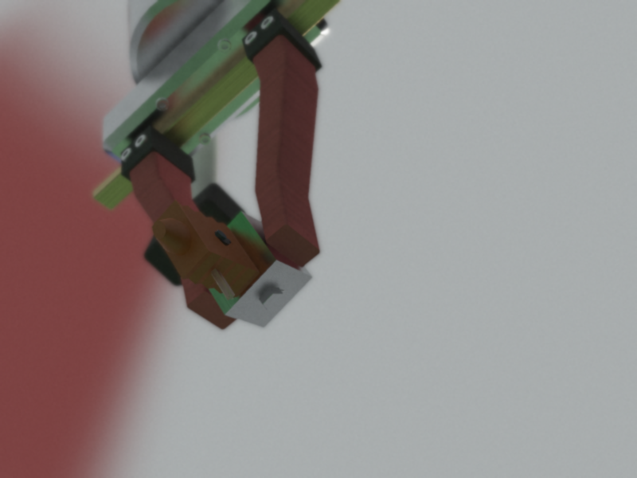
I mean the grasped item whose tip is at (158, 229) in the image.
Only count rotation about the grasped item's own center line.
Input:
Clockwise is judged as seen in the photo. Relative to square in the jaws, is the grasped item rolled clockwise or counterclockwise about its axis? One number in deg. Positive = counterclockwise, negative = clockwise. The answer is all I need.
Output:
9
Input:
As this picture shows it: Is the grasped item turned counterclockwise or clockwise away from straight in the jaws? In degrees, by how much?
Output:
9 deg counterclockwise
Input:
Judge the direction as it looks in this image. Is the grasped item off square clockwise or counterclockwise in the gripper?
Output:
counterclockwise
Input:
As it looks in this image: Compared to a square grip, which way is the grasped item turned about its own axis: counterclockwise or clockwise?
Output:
counterclockwise
